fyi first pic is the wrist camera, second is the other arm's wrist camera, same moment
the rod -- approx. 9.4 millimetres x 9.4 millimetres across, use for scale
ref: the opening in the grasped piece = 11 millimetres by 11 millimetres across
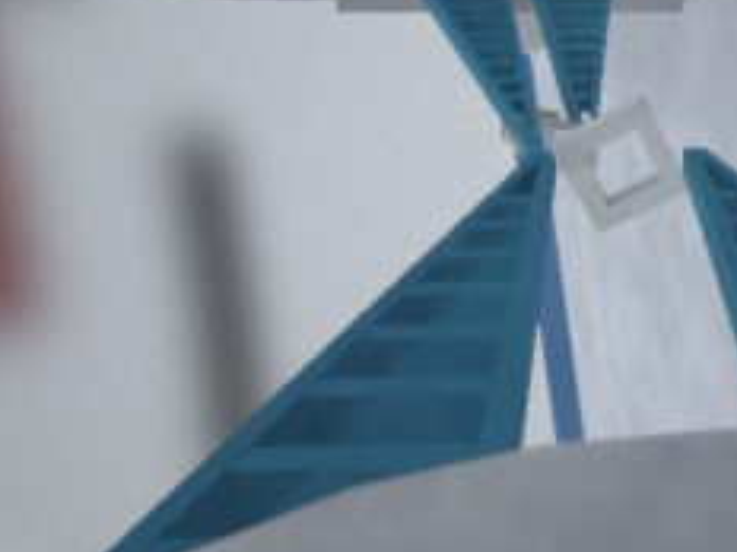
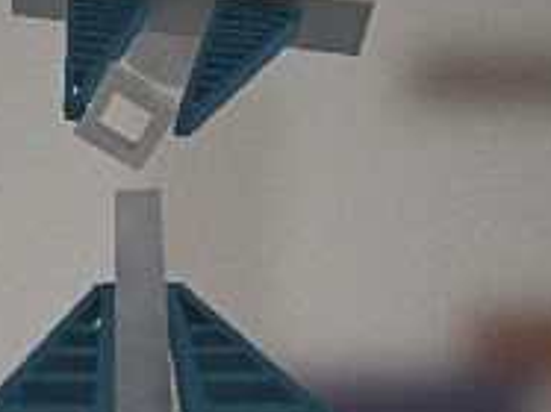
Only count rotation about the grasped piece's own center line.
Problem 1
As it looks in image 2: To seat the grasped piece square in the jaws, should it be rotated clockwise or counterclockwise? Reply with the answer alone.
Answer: Counterclockwise
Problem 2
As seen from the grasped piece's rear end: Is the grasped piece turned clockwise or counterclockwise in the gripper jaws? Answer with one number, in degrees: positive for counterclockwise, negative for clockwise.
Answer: 26
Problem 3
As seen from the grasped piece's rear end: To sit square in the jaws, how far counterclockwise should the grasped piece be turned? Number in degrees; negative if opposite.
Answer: -26
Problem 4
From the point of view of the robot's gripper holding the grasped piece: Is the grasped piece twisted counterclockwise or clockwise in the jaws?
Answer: Counterclockwise
